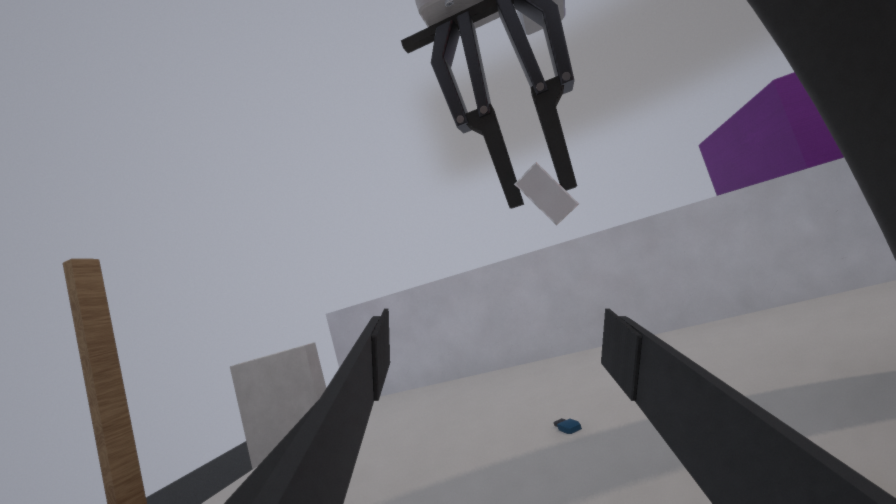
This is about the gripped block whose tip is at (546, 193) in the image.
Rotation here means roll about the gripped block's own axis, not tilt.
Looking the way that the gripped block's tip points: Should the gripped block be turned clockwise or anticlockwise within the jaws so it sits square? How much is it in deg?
anticlockwise, 27°
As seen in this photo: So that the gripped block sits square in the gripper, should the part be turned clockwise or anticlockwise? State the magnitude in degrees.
clockwise, 27°
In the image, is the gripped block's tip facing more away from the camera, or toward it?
toward
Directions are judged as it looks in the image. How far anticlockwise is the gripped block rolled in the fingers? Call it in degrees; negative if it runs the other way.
27
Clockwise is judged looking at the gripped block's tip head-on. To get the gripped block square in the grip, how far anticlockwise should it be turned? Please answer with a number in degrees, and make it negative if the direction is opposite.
-27
